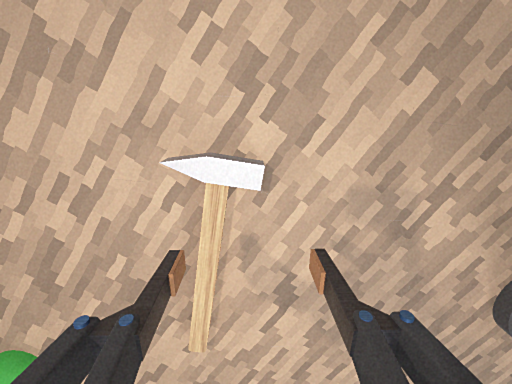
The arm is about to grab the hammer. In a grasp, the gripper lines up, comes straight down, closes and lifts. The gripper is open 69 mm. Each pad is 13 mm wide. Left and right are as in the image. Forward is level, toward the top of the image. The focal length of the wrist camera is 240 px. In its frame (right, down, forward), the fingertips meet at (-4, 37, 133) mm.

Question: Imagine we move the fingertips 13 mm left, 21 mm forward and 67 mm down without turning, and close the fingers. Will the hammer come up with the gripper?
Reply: No
